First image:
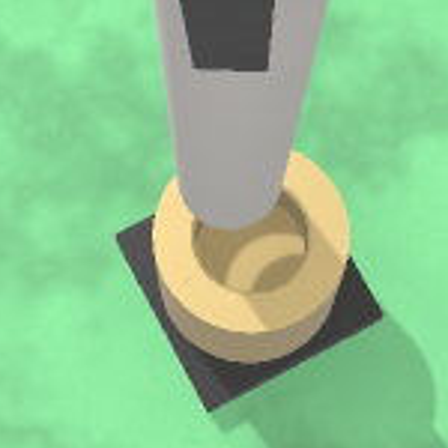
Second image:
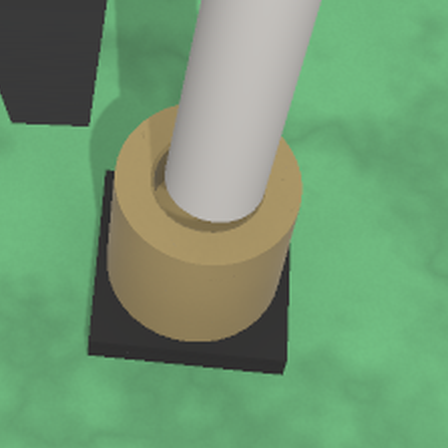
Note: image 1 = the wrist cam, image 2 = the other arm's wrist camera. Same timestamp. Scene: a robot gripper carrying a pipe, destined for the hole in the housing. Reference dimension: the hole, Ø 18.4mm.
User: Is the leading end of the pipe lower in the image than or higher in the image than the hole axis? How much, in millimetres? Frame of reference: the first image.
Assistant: Higher, 6.0 mm
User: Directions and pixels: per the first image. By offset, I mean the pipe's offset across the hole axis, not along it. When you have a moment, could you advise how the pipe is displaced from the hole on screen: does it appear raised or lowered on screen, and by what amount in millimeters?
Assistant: Raised, 6.0 mm
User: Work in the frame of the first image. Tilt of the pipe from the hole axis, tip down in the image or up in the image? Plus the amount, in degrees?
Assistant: Up, 6 degrees
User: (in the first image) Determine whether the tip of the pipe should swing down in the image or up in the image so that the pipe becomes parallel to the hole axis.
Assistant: Down
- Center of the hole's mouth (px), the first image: [251, 234]
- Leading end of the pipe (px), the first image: [229, 177]
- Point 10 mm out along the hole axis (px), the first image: [252, 219]
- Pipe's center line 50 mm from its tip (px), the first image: [233, 110]
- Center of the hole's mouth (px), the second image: [208, 181]
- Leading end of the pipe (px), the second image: [214, 179]
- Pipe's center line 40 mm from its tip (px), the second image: [255, 18]
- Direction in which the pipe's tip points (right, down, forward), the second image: [-0.08, 0.63, 0.78]
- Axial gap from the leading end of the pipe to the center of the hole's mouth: 12.6 mm
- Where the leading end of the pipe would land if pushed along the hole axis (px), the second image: [207, 217]
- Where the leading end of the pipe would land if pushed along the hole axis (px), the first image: [229, 198]
